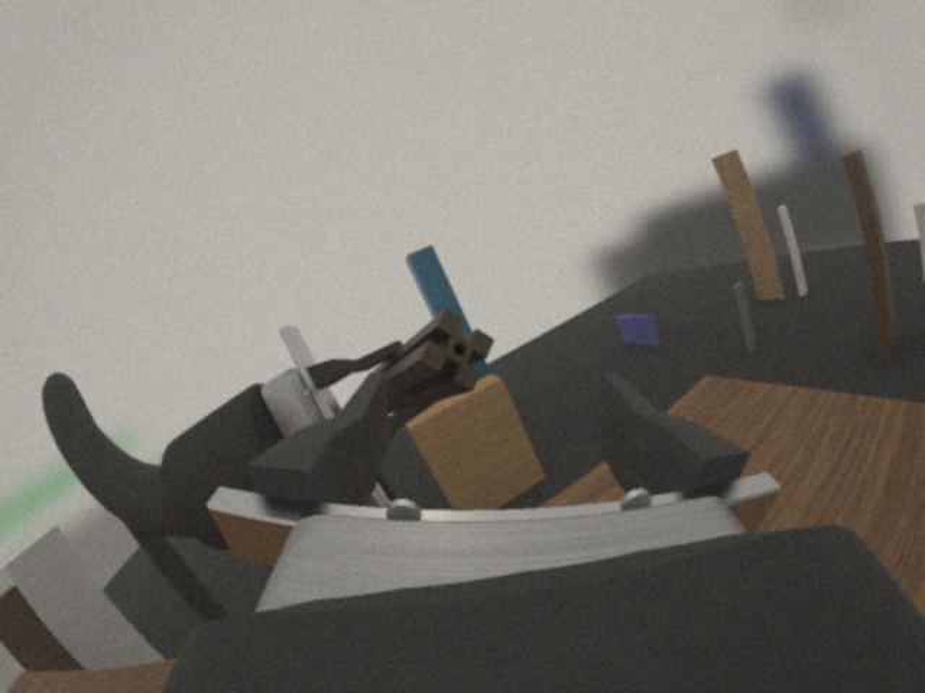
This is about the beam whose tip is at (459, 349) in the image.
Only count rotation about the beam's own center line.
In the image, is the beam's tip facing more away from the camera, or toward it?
toward
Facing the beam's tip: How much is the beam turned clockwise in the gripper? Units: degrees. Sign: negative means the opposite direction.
-31.5
